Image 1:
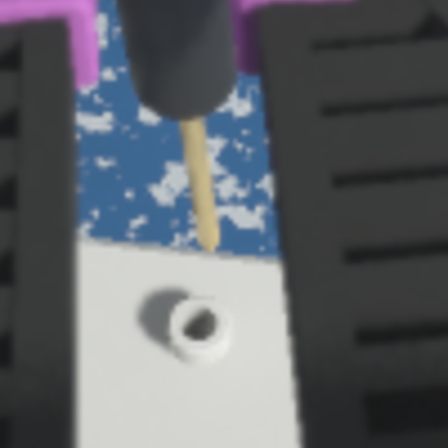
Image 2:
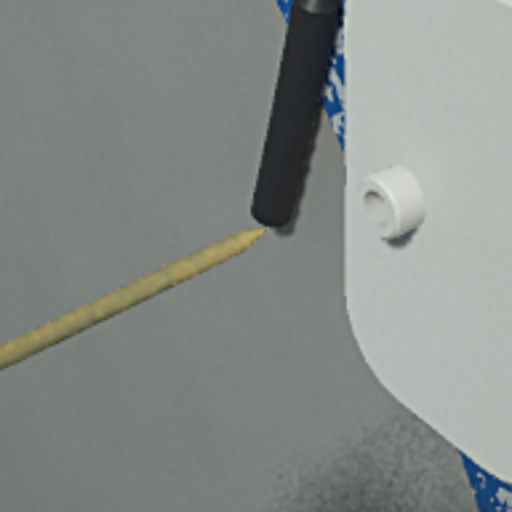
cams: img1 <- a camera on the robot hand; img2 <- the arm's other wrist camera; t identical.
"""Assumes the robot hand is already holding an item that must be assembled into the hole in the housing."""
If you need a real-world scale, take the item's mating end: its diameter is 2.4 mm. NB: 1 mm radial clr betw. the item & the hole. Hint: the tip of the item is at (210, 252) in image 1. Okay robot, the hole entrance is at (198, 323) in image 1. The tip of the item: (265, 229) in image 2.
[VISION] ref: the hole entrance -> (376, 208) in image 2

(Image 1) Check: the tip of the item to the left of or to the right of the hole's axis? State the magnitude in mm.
Right, 2 mm

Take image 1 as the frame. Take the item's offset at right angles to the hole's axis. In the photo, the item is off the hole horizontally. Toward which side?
The right side

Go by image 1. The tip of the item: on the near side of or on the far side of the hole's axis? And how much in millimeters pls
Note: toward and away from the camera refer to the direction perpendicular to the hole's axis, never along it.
Far side, 3 mm

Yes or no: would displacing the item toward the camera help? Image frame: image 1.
Yes

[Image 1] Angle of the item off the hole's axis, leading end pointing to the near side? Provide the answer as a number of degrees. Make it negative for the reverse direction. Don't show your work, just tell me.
0

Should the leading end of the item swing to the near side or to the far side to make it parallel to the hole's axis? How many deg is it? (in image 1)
0°

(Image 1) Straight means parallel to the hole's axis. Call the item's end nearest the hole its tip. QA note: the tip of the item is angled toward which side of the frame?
Right
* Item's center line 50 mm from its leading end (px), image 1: (175, 16)
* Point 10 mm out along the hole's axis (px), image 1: (197, 290)
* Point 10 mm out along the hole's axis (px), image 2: (307, 239)
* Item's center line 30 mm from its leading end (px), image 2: (32, 342)
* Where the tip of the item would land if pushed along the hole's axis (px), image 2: (357, 189)
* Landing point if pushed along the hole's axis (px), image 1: (211, 298)

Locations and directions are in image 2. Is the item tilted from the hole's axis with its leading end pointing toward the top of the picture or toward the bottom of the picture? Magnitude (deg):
Up, 3°
